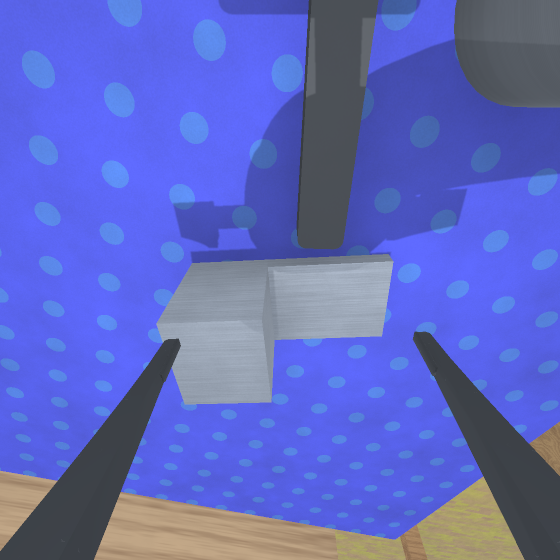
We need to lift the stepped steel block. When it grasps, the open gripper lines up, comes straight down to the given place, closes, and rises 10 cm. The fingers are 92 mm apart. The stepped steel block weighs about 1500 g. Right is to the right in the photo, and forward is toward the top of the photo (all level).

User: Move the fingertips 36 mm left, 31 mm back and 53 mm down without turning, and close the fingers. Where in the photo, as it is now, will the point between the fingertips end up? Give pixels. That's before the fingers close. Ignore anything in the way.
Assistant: [232, 316]

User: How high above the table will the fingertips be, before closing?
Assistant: 19 mm

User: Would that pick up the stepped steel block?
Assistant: Yes.

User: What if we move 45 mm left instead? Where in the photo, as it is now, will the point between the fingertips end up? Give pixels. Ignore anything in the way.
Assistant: [182, 337]

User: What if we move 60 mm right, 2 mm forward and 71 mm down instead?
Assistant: [392, 255]

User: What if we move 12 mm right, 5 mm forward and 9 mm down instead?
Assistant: [324, 313]

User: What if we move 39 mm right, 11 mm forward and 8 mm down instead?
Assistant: [393, 304]

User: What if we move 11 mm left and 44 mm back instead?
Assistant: [268, 408]

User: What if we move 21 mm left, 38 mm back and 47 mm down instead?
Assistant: [255, 331]

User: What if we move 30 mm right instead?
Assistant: [370, 339]

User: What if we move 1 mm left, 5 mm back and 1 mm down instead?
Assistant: [293, 345]
